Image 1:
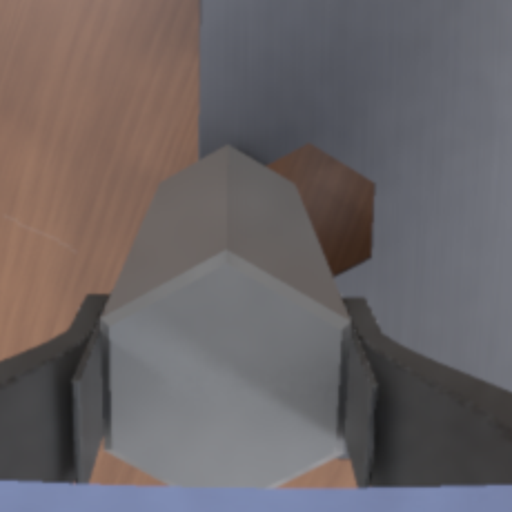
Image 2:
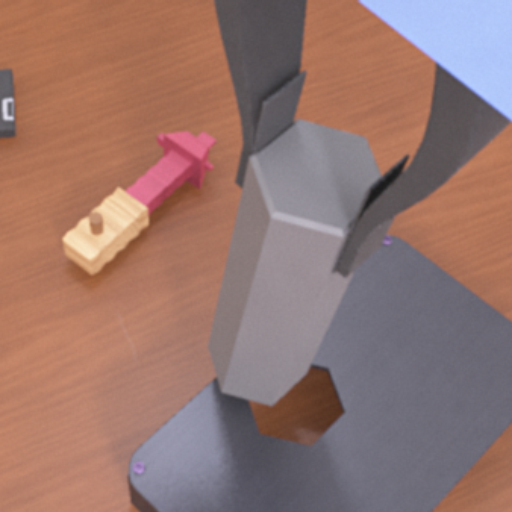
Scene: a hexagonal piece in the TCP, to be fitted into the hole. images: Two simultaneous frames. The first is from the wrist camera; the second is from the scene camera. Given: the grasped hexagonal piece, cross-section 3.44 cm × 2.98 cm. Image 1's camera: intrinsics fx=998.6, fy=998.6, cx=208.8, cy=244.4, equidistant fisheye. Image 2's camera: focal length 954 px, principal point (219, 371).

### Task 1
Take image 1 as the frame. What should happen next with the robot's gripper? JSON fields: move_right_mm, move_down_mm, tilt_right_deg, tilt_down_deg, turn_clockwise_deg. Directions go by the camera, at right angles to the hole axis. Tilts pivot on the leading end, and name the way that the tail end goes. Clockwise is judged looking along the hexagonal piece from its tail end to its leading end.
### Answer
{"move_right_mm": 17.9, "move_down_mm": 0.1, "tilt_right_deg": -5, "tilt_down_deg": 0, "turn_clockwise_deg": 0}
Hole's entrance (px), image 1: (307, 218)
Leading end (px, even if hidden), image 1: (226, 220)
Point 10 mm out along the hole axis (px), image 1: (306, 227)
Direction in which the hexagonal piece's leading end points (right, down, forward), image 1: [0.02, -0.22, 0.98]
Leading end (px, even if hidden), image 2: (256, 361)
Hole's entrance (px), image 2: (294, 400)
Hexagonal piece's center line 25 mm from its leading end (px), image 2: (267, 327)
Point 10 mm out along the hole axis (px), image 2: (298, 386)
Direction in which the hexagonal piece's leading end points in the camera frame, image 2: [-0.11, 0.41, 0.91]
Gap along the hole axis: 4.2 mm
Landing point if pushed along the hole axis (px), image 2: (255, 366)
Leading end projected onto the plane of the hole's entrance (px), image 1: (228, 216)

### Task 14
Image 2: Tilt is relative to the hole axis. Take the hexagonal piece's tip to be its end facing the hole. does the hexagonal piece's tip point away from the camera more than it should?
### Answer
yes

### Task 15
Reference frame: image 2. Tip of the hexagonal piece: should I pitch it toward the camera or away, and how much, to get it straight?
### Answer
Toward, 2°
